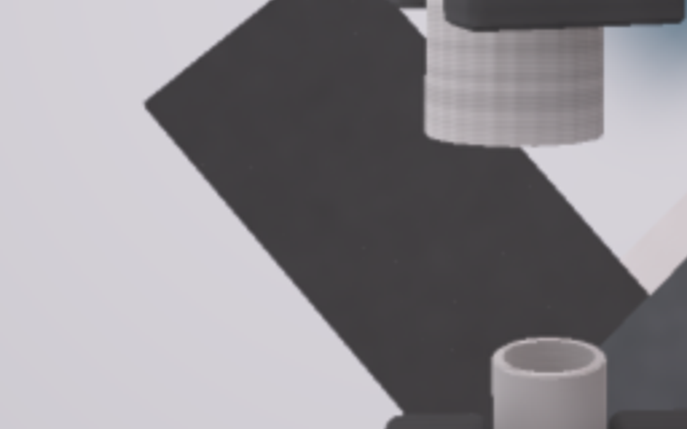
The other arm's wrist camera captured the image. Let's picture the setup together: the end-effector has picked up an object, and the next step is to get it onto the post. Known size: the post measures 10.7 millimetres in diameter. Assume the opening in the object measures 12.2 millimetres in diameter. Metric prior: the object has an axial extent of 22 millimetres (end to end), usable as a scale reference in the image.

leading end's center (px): [514, 133]
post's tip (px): [549, 356]
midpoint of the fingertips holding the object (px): [517, 12]
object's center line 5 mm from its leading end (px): [514, 79]
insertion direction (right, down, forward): [0.02, 1.00, 0.01]
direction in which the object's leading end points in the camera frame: [-0.01, 1.00, -0.02]
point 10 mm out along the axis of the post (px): [547, 250]
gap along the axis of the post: 21.5 mm
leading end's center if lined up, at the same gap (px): [545, 129]
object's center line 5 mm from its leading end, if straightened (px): [513, 79]
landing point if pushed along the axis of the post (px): [518, 362]
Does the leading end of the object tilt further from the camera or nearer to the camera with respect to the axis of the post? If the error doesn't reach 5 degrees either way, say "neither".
neither
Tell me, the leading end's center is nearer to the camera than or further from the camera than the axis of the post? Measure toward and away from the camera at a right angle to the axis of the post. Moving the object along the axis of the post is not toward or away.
nearer
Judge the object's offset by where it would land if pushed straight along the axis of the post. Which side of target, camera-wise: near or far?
Near.
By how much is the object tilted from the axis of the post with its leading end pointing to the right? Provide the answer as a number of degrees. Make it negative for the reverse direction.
-1
